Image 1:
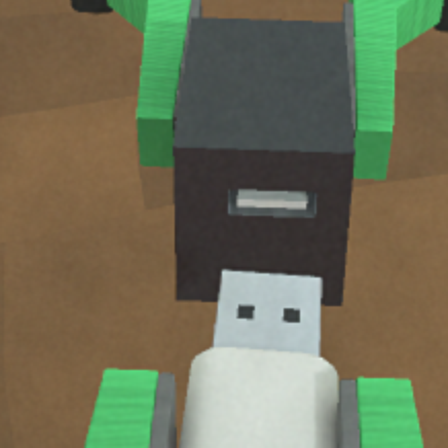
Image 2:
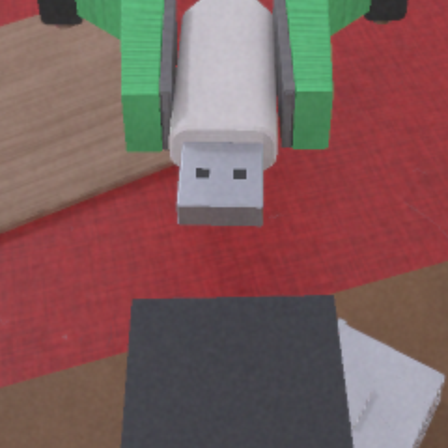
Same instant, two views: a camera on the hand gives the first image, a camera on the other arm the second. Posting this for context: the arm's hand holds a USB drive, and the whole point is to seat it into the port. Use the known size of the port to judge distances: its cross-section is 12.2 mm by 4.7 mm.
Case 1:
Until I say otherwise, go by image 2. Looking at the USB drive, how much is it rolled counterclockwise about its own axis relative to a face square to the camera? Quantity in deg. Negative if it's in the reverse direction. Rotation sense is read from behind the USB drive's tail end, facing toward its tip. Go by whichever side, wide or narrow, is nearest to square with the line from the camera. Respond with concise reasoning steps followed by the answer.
Across its tip, its midline runs from [176, 215] to [263, 217]
Square to the camera, that would run from [176, 214] to [263, 218]
So it's rolled about 2° clockwise
So: -2

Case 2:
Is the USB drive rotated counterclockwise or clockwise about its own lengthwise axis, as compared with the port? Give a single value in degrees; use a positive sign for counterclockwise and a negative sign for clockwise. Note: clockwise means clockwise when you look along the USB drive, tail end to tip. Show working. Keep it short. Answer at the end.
Across its tip, its midline runs from [176, 215] to [263, 217]
Matched to the port, that would run from [176, 215] to [263, 217]
So it's rolled about 0°
So: 0

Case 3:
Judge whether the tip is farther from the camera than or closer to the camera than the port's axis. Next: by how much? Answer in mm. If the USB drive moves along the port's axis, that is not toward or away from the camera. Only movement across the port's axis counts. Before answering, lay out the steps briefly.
Image 2: tip at [220, 216], port at [222, 342]
Image 1: tip at [271, 285], port at [272, 203]
Let g be the gap along the axis, d the offset away from image 2's camera, and s the offset to the right in image 2
s ≈ 0.0 mm
In image 2 it looks 16.2 mm out along the axis: 0.85 g - 0.52 d = 16.2
In image 1 it looks 9.2 mm out along the axis: 0.73 g + 0.69 d - 0.01 s = 9.2
Solving: g = 16.5 mm, d = -4.1 mm
So: 4.1 mm closer

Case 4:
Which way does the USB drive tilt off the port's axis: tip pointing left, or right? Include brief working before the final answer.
Tip at [220, 216]
30 mm back along its center line: [226, 69]
If it were straight, that would be at [217, 69]
The difference has a component of 8.8 px right
At about 6.06 px/mm, that's 8.8 / 6.06 = 1.5 mm
Its tail end leans asin(1.5 / 30) = 3° that way, so its tip points left
So: left
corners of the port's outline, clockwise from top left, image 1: [228, 189], [317, 192], [315, 217], [227, 214]
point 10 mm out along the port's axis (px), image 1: [270, 264]
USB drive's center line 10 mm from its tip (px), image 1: [265, 360]
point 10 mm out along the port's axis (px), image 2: [221, 274]
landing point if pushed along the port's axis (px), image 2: [221, 323]
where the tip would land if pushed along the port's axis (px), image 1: [273, 181]

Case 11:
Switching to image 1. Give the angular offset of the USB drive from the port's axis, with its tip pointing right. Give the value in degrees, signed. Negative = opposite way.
+3

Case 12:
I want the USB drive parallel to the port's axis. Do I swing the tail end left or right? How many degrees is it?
3° right

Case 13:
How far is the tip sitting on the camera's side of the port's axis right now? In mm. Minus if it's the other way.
+4.1

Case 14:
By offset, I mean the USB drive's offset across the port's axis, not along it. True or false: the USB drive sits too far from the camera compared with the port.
False
